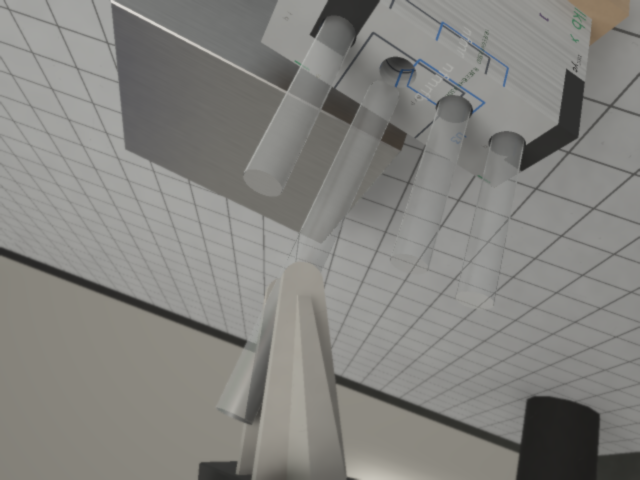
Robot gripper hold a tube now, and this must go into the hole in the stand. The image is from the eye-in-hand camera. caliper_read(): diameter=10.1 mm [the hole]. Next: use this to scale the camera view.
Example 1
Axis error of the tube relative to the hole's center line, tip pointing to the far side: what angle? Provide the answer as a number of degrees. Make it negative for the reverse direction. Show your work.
Tip at (385, 90)
50 mm back along its center line: (310, 251)
If it were straight, that would be at (325, 242)
The difference has a component of 17.8 px to the far side
At about 1.91 px/mm, that's 17.8 / 1.91 = 9.3 mm
Its tail end leans asin(9.3 / 50) = 11° that way, so its tip points to the near side
Answer: -11
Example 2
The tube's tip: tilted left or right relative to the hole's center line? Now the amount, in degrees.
3 degrees right
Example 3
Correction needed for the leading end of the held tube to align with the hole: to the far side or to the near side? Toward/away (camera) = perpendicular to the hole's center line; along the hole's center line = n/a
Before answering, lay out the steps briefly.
Tip at (385, 90), hole at (397, 72)
Gap along the axis ≈ 2.6 mm
Pushed straight in, it lands at (387, 84)
Its miss has a component of 14.5 px to the far side
Scale that way ≈ 2.91 px/mm
Offset = 14.5 / 2.91 = 5.0 mm
Answer: near side
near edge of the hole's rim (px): (403, 58)
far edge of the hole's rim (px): (392, 86)
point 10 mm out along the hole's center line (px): (387, 98)
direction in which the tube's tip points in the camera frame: [0.40, -0.87, 0.28]
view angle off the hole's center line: 42 degrees
